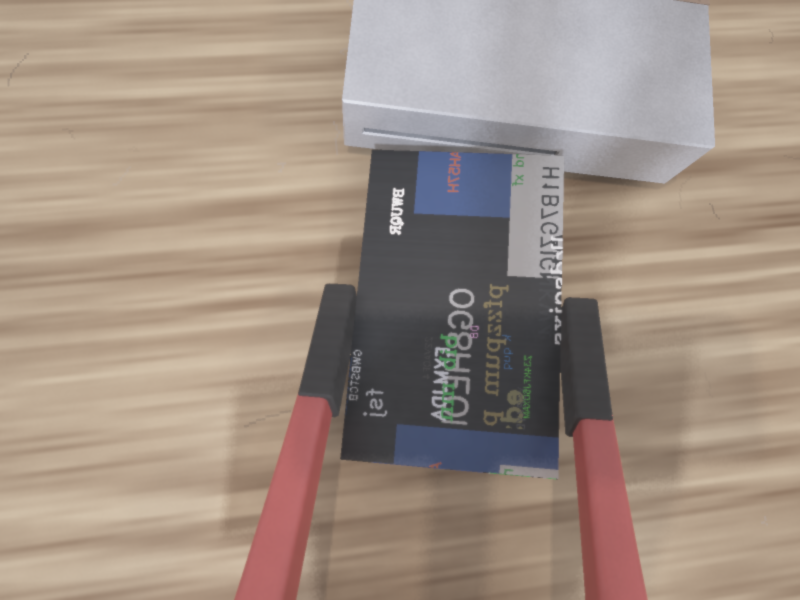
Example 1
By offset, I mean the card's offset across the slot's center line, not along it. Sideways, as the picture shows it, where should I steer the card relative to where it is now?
Further left
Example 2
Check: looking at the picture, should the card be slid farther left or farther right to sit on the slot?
Farther left
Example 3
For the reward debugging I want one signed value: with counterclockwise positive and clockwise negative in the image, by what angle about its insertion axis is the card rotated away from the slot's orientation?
10.1°
